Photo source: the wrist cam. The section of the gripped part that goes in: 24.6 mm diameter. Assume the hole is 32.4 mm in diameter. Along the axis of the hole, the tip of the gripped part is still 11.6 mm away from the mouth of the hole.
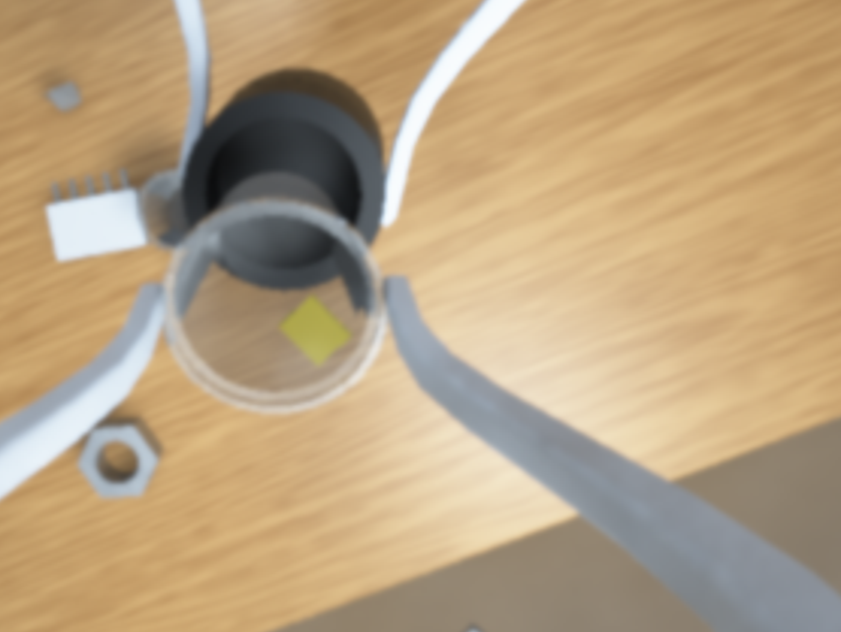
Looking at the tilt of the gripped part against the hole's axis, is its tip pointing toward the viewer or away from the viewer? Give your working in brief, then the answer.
Tip at x=276, y=234
30 mm back along its center line: x=274, y=288
If it were straight, that would be at x=258, y=294
The difference has a component of 10.1 px toward the viewer
At about 5.7 px/mm, that's 10.1 / 5.7 = 1.8 mm
Its rear end leans asin(1.8 / 30) = 3° that way, so its tip points away from the viewer
Answer: away
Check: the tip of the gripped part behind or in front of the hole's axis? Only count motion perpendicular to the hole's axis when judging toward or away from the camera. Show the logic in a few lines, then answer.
Tip at x=276, y=234, hole at x=282, y=195
Gap along the axis ≈ 11.6 mm
Pushed straight in, it lands at x=282, y=216
Its miss has a component of 19.7 px away from the viewer
Scale that way ≈ 4.65 px/mm
Offset = 19.7 / 4.65 = 4.2 mm
Answer: behind
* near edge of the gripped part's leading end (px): x=296, y=175
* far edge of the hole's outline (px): x=260, y=265
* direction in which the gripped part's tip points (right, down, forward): [0.04, -0.33, 0.94]
